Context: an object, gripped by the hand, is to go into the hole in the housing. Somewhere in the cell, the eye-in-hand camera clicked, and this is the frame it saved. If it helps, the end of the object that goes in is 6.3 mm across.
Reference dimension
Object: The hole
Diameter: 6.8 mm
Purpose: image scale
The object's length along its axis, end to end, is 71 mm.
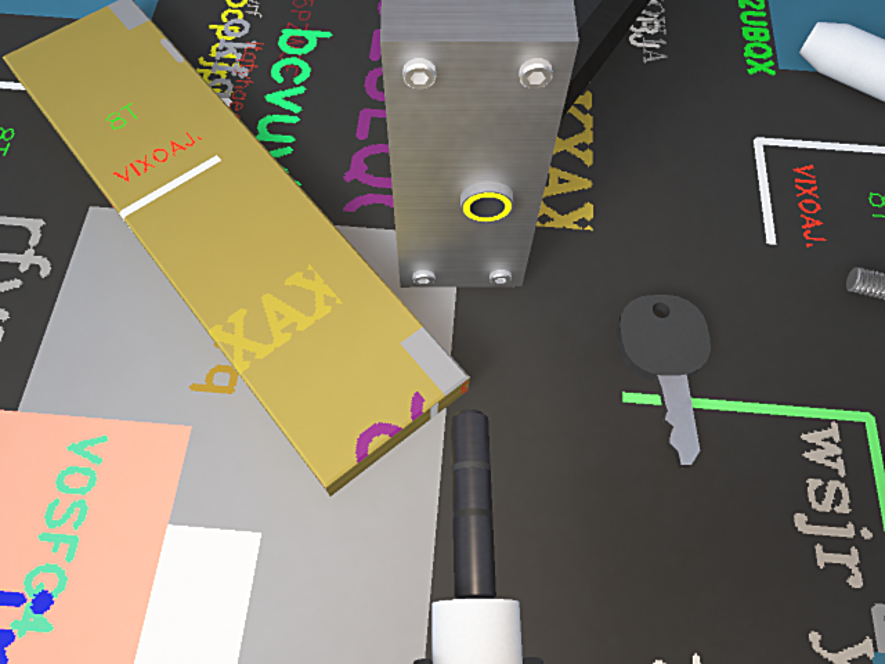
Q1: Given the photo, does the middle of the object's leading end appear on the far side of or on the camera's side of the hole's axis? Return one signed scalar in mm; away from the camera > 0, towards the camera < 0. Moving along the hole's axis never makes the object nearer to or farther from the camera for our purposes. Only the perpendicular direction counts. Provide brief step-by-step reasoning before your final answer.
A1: Tip at [469, 413], hole at [487, 207]
Gap along the axis ≈ 39.6 mm
Pushed straight in, it lands at [463, 217]
Its miss has a component of 9.3 px away from the camera
Scale that way ≈ 3.03 px/mm
Offset = 9.3 / 3.03 = 3.1 mm
Final answer: 3.1
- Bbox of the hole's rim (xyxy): [469, 196, 505, 217]
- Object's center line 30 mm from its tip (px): [475, 602]
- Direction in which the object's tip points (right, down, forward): [-0.02, -0.90, 0.43]
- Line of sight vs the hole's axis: 55°
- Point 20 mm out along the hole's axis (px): [491, 301]
